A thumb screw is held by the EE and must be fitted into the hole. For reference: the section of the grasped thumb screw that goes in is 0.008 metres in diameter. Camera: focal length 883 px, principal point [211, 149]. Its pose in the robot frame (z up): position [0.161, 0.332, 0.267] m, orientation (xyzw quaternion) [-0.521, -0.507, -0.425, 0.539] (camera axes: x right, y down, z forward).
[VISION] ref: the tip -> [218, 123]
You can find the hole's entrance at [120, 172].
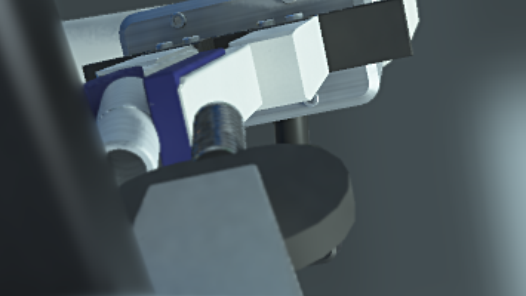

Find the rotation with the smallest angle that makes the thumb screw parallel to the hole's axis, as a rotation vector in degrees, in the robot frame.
[0, 0, 2]
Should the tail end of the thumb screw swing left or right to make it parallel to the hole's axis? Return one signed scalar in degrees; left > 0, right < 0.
-1
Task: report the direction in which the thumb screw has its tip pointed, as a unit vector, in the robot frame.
[-0.56, 0.83, 0.02]
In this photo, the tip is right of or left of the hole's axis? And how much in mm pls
14.4 mm right
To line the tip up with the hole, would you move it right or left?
left
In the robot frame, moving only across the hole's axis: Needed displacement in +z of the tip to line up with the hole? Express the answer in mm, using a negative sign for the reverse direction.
-16.5
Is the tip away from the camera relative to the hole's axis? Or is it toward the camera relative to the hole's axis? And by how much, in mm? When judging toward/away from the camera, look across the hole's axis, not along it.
10.8 mm toward
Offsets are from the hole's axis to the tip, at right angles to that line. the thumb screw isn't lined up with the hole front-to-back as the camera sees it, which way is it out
forward, toward the camera
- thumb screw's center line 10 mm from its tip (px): [218, 155]
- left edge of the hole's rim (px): [94, 169]
